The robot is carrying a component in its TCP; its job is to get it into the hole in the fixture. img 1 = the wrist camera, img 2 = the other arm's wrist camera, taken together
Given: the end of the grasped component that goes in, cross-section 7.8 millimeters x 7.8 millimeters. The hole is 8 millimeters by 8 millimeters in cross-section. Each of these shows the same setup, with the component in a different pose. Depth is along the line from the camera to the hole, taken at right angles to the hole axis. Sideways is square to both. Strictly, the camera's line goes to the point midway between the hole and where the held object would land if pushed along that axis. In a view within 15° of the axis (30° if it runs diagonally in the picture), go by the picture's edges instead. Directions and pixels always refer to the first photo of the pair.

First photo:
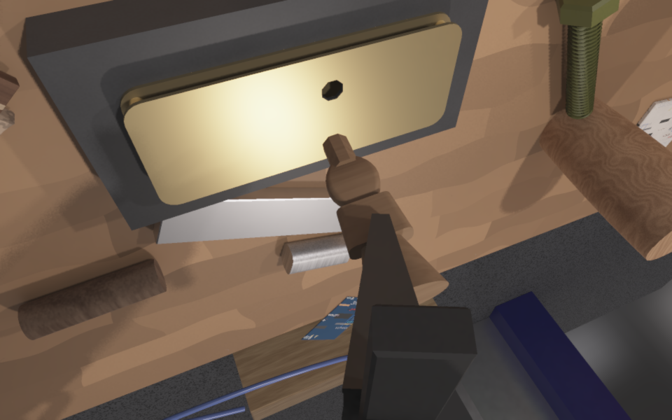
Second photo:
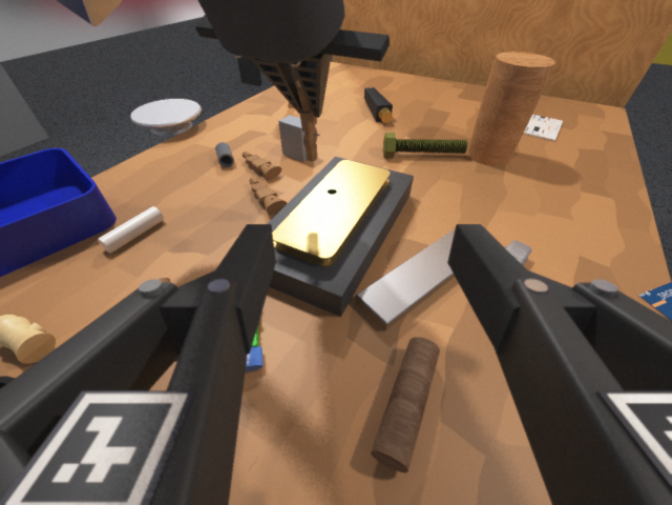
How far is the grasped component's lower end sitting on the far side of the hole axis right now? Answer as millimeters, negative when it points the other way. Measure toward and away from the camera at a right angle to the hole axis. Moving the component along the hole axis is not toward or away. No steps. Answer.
-14.5
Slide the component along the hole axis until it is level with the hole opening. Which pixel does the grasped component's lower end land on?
(294, 78)

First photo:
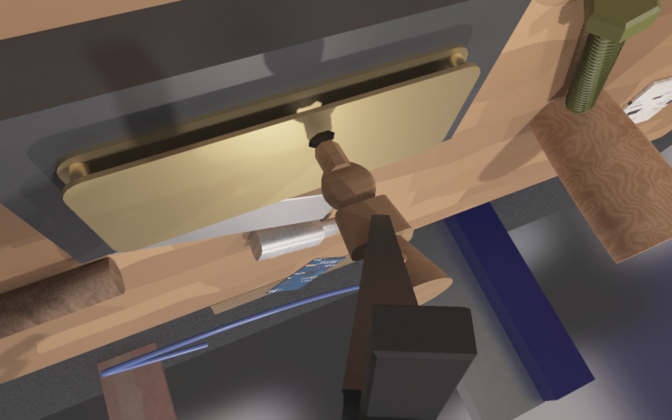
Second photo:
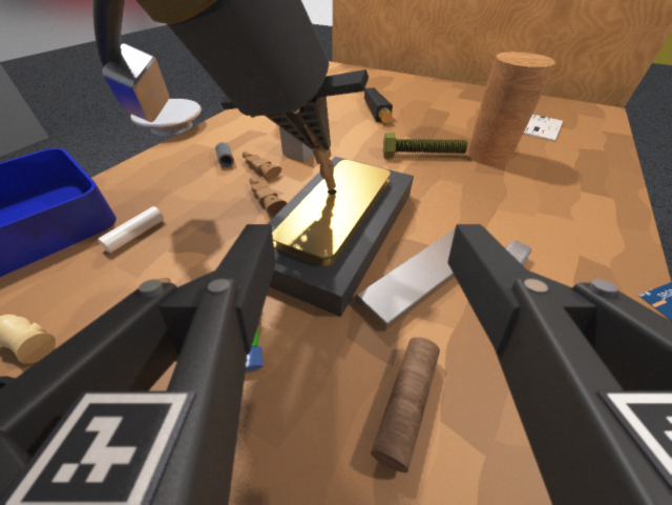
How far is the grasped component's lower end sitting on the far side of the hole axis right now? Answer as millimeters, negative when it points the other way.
-0.1
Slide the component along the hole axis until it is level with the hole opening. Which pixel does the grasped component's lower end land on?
(321, 139)

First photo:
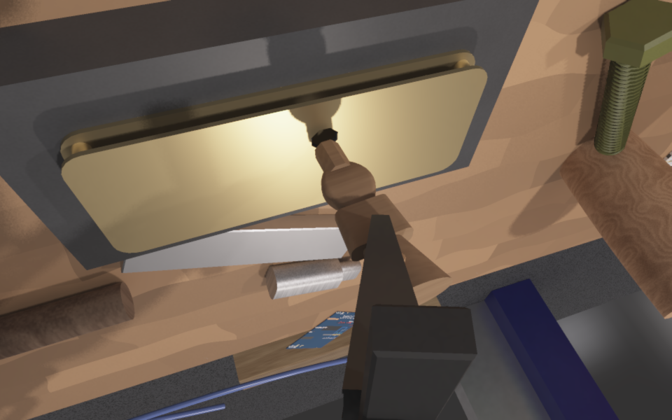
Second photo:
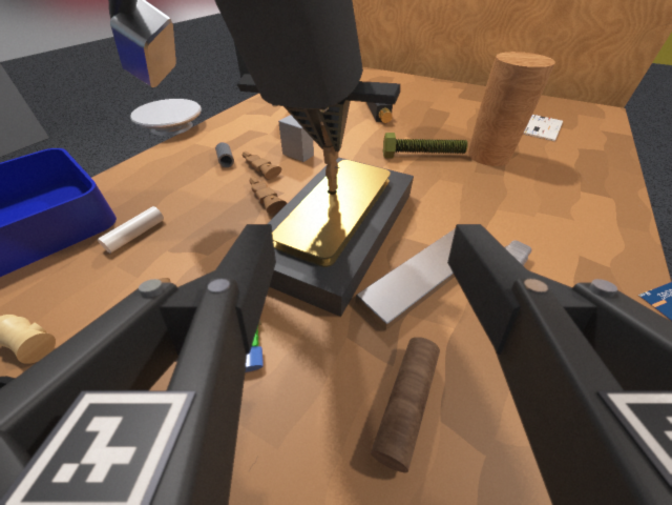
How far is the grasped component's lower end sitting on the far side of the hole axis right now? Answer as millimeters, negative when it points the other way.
1.0
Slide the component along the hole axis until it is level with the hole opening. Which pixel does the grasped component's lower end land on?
(322, 141)

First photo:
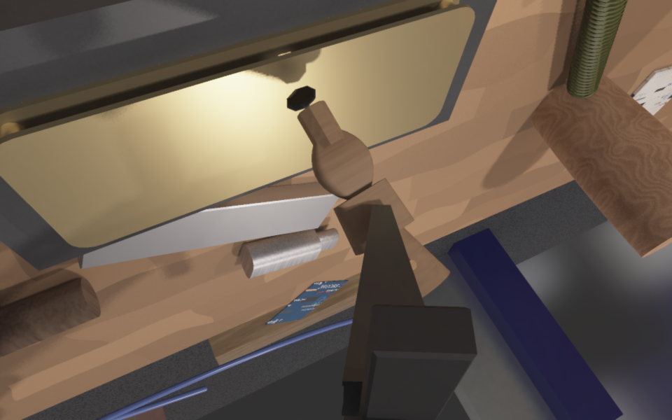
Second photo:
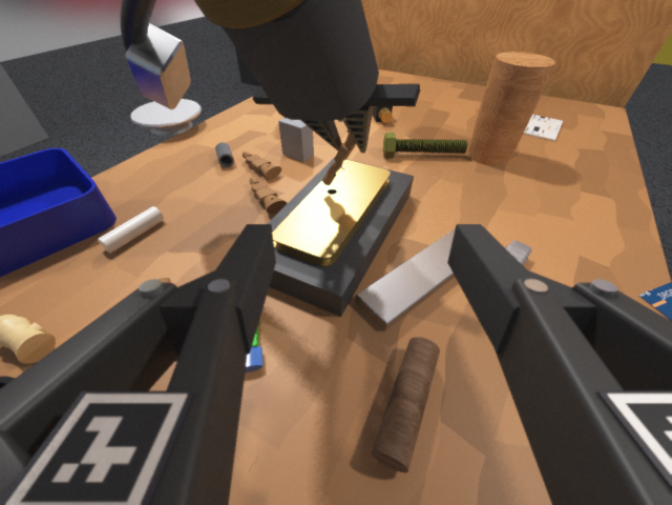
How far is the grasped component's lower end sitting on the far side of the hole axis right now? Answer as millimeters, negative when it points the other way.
-4.8
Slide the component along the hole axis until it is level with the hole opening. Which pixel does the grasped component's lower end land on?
(297, 87)

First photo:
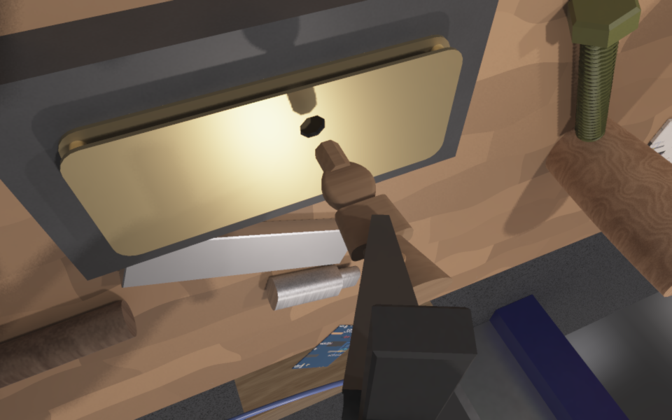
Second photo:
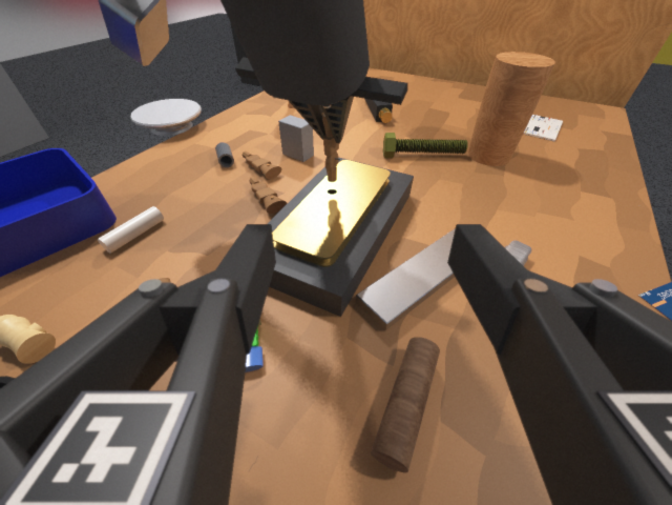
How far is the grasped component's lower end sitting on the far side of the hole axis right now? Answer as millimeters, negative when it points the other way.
0.0
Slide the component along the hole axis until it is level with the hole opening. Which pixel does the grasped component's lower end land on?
(312, 126)
